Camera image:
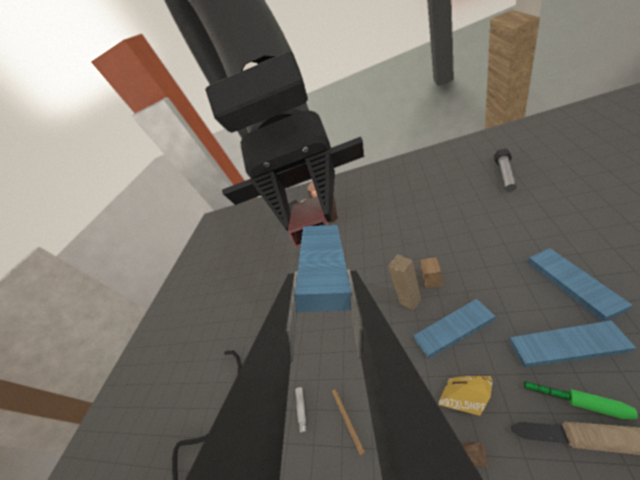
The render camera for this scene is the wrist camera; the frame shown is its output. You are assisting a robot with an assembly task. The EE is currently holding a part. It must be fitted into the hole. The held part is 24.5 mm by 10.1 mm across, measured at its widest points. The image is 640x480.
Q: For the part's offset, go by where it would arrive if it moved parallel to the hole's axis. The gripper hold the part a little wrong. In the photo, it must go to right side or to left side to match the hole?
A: Left side
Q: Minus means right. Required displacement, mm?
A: 8.4 mm
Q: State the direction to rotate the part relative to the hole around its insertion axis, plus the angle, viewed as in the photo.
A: counterclockwise, 17.5°
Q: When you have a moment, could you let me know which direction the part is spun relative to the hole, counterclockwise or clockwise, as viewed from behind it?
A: Clockwise
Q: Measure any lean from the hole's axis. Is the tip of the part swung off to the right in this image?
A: Yes.
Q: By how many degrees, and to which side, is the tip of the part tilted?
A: 1.9° to the right
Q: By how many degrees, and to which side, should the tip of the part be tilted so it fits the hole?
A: 1.9° to the left
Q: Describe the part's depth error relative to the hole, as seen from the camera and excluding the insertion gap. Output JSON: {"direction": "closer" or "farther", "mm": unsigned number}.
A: {"direction": "closer", "mm": 1.2}
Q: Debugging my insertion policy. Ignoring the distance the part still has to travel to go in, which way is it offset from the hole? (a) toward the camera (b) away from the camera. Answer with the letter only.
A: a
